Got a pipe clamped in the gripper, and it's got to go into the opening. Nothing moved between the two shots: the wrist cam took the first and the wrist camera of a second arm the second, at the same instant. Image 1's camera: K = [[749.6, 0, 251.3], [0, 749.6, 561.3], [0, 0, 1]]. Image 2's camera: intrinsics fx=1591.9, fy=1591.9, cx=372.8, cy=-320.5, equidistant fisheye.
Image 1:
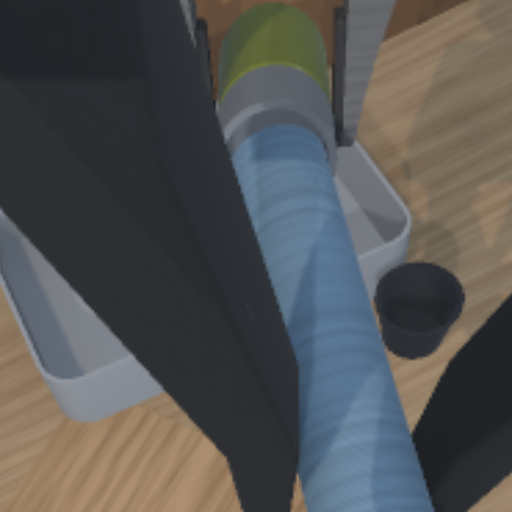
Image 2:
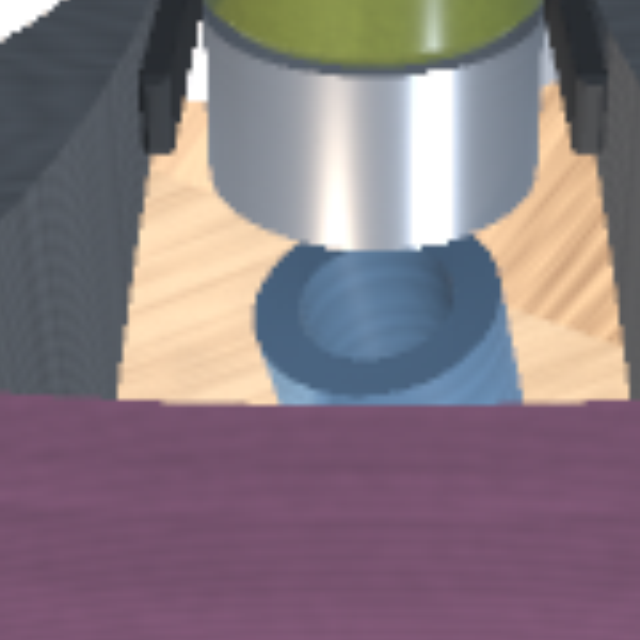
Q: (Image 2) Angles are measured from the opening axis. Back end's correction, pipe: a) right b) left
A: b
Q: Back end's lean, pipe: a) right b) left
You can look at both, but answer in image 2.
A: a
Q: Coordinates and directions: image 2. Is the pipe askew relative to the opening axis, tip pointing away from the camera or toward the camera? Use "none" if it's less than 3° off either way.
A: Toward
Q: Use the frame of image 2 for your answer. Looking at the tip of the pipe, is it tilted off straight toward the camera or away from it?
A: Toward
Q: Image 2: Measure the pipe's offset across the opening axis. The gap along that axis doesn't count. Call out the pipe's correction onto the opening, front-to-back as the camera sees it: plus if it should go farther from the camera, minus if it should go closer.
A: +4.3 mm
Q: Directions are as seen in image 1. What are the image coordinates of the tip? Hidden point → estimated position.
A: (276, 169)
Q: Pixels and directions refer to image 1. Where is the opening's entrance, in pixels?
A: (275, 164)
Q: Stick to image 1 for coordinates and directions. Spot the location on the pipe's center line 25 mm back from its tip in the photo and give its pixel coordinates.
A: (305, 277)
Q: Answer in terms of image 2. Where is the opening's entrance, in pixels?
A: (373, 163)
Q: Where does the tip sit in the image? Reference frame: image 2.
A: (376, 299)
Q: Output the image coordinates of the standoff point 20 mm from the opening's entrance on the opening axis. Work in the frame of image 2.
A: (373, 378)
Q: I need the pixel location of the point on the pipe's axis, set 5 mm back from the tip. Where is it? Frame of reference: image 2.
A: (387, 342)
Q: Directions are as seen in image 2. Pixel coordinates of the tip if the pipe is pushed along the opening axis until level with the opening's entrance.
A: (376, 193)
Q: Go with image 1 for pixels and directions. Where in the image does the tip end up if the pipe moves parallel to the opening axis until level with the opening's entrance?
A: (275, 141)
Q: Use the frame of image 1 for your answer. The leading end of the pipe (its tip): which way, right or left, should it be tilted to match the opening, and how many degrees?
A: Right, 10.2°
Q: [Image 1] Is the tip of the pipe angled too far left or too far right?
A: Too far left
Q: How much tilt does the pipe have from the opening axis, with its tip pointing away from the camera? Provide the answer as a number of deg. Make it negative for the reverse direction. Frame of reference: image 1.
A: -13.0
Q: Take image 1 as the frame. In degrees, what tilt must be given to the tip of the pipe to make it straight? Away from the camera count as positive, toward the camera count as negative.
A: +13.0°
